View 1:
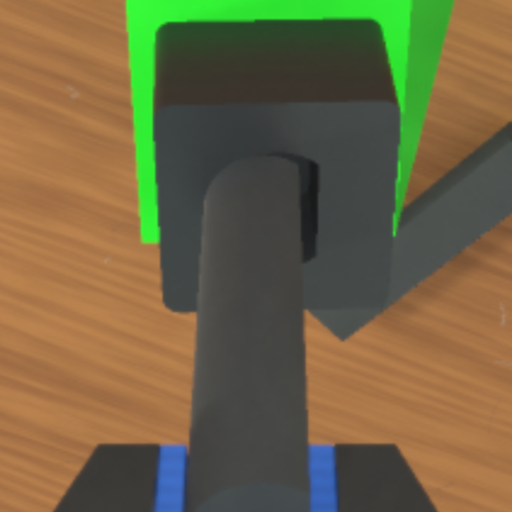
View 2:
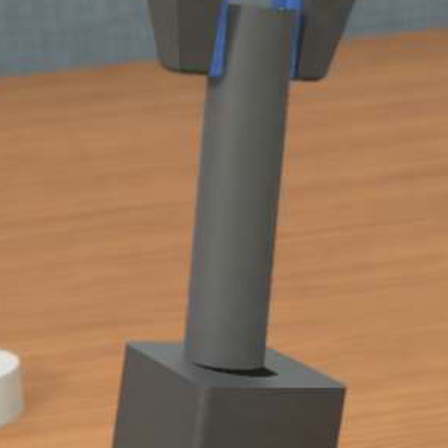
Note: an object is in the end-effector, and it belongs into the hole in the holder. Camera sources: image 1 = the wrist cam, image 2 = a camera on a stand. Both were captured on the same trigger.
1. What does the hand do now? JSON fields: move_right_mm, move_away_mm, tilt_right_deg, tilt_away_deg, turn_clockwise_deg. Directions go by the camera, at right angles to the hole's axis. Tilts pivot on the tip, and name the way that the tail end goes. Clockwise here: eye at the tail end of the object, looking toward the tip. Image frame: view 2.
{"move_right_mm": 1.5, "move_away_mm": 0.2, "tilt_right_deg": 3, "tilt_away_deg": -1, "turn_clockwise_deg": 0}

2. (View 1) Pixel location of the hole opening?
(276, 212)

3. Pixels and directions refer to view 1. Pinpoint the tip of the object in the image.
(263, 210)

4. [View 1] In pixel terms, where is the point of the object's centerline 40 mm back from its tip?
(263, 448)

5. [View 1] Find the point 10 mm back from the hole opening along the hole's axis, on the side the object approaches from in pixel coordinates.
(281, 266)

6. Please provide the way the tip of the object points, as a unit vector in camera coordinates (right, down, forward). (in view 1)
[0.00, -0.65, 0.76]

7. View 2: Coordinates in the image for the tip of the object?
(225, 359)

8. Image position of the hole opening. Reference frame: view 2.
(234, 364)

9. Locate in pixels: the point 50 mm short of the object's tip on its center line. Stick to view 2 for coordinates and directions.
(255, 20)

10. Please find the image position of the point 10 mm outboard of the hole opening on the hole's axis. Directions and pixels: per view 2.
(244, 298)

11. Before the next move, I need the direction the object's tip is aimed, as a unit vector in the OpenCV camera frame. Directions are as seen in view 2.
[-0.08, 0.99, 0.12]

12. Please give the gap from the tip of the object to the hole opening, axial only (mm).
0.5 mm

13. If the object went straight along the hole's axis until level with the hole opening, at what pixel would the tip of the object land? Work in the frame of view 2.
(224, 362)

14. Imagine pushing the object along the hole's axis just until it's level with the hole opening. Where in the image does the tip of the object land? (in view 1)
(263, 207)

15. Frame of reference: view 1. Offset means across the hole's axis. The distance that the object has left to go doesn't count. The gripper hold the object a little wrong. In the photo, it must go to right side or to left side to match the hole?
Right side

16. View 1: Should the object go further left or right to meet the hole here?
right
